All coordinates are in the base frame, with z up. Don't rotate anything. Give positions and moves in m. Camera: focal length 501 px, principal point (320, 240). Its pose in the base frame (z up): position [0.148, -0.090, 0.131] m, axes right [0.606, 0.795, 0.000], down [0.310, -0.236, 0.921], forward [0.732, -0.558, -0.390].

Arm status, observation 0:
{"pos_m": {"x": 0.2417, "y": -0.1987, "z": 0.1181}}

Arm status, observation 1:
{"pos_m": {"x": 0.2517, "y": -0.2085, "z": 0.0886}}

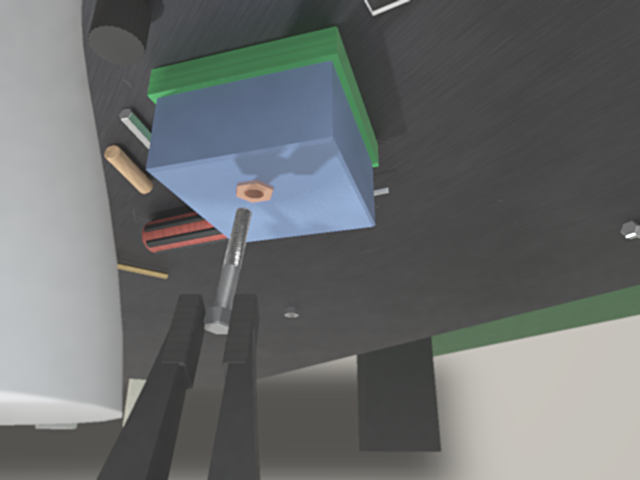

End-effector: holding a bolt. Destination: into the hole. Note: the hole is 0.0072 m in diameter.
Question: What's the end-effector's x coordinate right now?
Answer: 0.2517

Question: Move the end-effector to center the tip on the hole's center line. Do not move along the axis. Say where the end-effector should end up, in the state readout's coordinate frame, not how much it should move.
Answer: {"x": 0.2533, "y": -0.2056, "z": 0.0886}

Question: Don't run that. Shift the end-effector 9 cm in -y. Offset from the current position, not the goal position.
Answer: {"x": 0.0000, "y": -0.0900, "z": 0.0000}
